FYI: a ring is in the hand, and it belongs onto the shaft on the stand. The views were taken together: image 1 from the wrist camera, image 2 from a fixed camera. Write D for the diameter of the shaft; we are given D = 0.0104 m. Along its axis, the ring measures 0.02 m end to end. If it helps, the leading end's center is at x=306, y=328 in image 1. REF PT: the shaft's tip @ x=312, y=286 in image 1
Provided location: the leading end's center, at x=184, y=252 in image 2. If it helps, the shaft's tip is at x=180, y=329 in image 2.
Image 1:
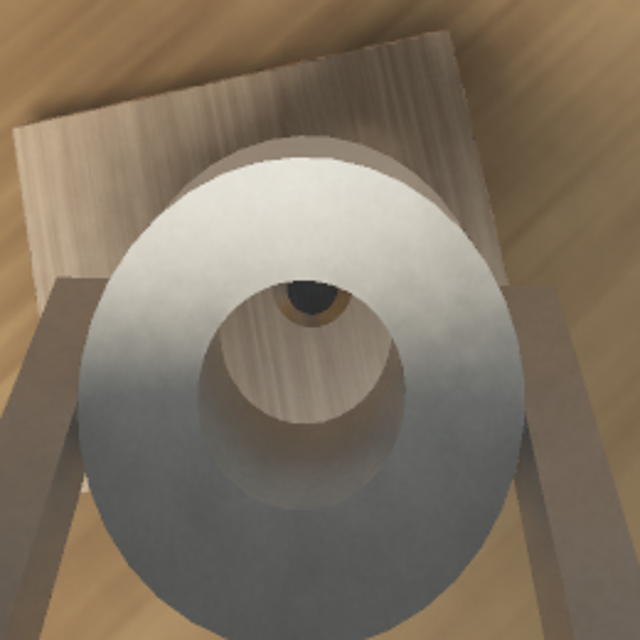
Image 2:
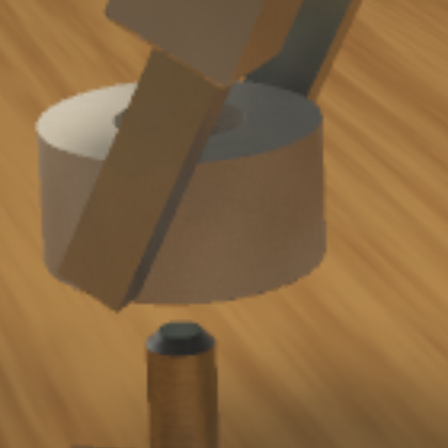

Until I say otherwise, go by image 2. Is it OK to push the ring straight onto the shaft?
Yes. It's lined up and straight, so push it straight on.
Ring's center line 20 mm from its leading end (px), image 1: x=301, y=391
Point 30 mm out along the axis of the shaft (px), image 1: x=307, y=367
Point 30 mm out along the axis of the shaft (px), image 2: x=173, y=133
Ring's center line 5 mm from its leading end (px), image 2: x=183, y=219
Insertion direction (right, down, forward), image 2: [0.04, 0.98, 0.17]
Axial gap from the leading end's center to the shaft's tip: 12.3 mm
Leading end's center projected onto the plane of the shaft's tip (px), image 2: x=187, y=331
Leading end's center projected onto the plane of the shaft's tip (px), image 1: x=308, y=299
